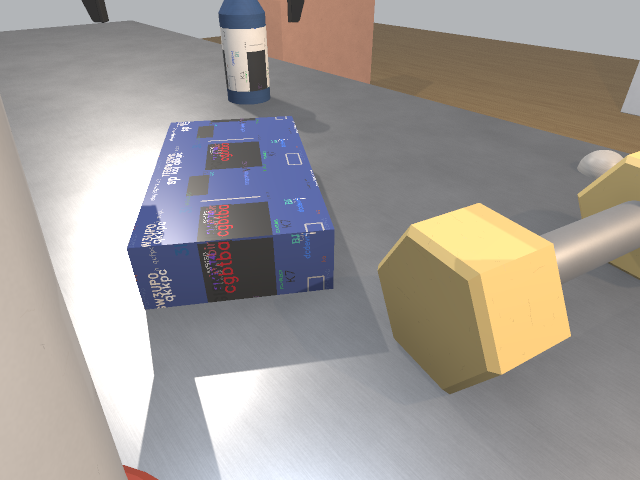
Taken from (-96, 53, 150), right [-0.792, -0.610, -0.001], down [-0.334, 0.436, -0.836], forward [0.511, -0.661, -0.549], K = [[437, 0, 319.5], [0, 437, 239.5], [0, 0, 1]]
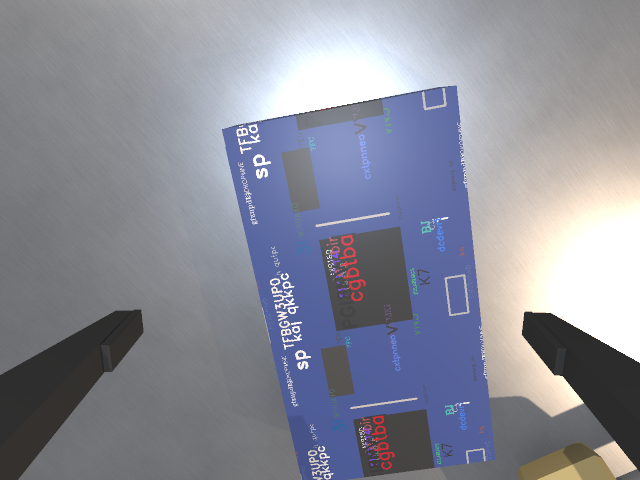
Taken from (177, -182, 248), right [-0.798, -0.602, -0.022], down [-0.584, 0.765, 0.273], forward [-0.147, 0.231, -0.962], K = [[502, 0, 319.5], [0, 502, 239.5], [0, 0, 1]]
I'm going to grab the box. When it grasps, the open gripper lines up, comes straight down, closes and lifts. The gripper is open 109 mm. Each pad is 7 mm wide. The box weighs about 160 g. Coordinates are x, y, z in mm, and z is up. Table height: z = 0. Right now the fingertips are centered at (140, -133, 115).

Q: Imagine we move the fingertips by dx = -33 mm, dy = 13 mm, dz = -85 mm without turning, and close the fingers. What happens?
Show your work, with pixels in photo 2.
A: Open fingertips: (252, 303) and (487, 304)
Their height above the table: 30 mm
Way in: clear.
The fingers overlap it by 7 mm from their tips.
Width at the pads: 98 mm
Once gripped, the pads press on it about 10° from head-on.
Weight: about 160 g
Center of mass: (367, 293), 2 mm horizontally from the middle of where it's gripped
The pads can hold that.
Answer: It's held firmly, and lifts cleanly.
